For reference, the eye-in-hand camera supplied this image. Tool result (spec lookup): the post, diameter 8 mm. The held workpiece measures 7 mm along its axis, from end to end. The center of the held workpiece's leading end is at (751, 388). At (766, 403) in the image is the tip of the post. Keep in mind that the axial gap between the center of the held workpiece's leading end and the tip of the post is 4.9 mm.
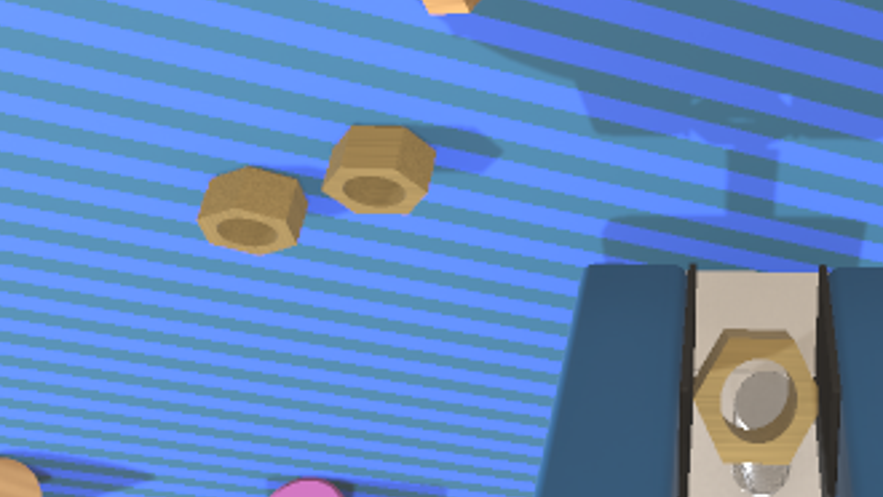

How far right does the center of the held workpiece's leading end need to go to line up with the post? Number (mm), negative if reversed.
+2

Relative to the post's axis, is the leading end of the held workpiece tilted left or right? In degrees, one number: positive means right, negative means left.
-8

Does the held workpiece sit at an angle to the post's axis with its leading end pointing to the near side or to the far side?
far side

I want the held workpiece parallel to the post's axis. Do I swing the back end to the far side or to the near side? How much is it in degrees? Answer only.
far side, 31 deg
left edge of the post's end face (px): (734, 400)
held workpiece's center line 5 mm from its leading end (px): (757, 397)
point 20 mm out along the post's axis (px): (773, 332)
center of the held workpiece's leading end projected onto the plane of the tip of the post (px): (750, 404)
